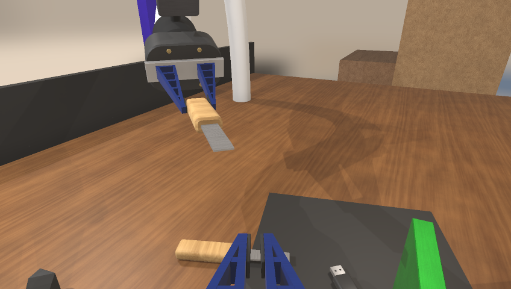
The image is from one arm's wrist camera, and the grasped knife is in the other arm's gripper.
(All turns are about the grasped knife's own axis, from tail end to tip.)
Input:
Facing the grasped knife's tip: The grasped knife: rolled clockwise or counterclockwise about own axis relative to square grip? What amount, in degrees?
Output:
clockwise, 2°
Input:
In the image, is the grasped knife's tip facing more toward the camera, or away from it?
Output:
toward
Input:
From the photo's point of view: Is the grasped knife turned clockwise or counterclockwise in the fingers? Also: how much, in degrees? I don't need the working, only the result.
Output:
clockwise, 2°
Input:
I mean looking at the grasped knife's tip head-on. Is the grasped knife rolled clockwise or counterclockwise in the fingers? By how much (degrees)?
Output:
clockwise, 2°
